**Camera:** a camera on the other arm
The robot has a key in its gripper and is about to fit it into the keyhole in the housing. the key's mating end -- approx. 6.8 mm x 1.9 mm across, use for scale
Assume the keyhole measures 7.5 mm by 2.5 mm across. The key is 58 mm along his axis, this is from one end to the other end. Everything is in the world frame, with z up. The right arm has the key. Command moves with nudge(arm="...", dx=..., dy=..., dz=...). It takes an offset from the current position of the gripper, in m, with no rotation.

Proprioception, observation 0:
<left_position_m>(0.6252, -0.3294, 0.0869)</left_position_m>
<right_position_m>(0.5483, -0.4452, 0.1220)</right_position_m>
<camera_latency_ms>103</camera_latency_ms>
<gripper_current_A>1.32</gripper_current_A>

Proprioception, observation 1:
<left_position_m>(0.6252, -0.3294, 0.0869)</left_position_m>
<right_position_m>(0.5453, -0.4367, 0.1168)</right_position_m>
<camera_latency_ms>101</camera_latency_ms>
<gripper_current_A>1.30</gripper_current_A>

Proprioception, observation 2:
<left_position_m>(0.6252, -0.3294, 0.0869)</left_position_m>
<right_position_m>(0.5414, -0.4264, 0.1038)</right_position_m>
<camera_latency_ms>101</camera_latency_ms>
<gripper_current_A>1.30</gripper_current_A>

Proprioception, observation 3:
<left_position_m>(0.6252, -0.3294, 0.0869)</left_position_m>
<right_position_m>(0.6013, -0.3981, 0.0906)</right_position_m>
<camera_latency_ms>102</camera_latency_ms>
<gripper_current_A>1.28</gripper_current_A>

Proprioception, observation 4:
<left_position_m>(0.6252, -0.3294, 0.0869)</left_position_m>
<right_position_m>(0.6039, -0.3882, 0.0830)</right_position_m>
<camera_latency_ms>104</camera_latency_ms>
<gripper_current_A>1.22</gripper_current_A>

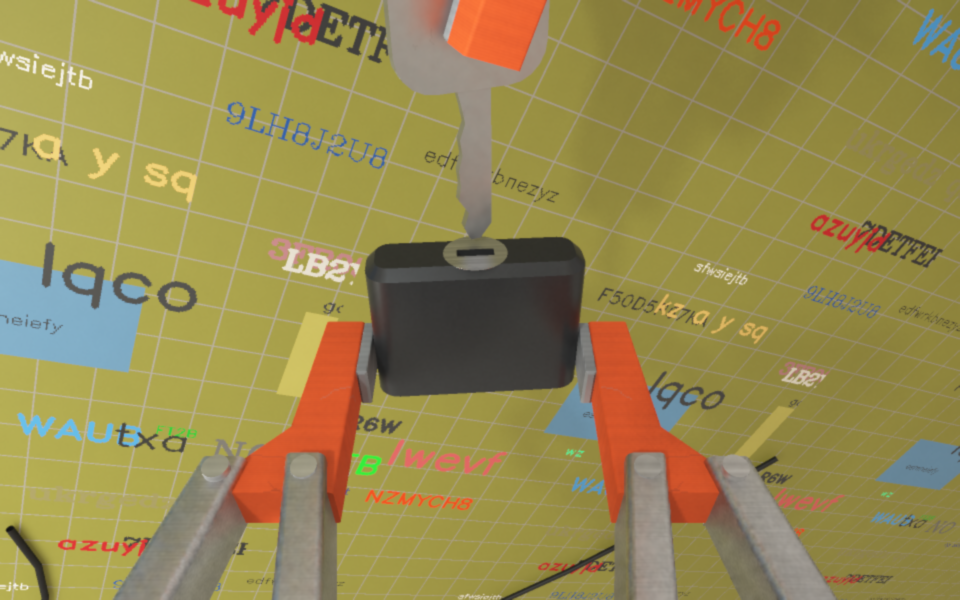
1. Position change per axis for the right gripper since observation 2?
(0.0625, 0.0382, -0.0208)

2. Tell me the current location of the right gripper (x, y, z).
(0.6039, -0.3882, 0.0830)
